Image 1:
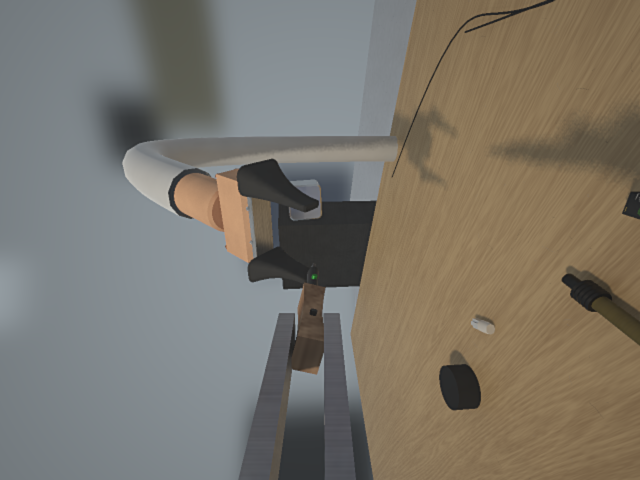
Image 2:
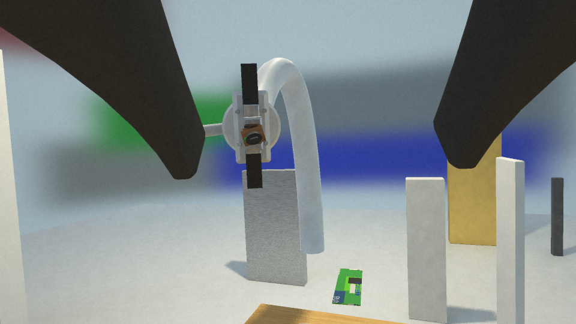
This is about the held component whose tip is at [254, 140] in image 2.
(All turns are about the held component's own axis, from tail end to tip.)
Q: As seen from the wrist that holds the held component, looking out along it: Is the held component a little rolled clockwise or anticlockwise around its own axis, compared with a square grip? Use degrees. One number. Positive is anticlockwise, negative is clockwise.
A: -14

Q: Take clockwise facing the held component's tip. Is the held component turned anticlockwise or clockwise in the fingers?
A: Anticlockwise
